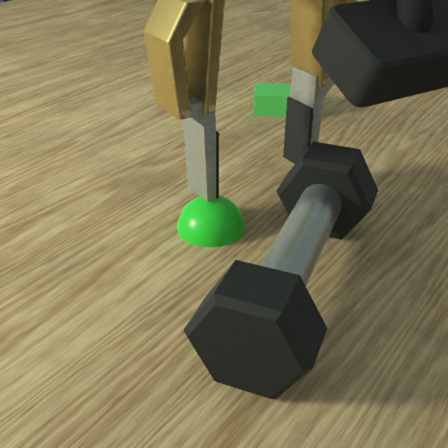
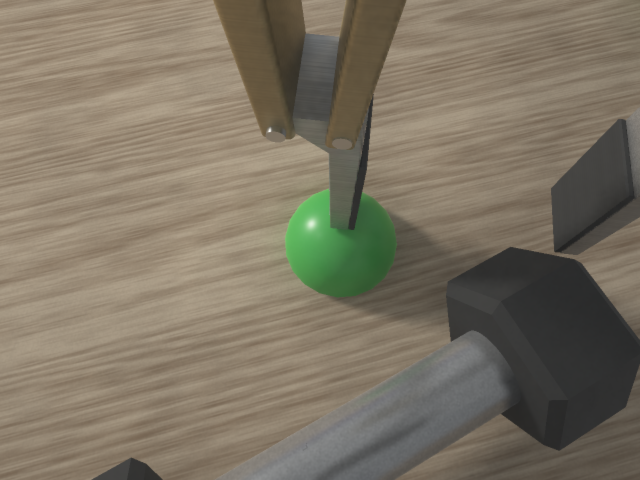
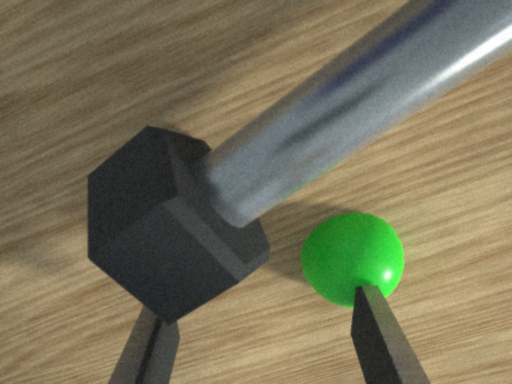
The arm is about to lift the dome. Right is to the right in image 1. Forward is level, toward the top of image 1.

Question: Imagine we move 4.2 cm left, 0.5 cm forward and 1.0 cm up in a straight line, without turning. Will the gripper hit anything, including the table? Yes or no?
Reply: No
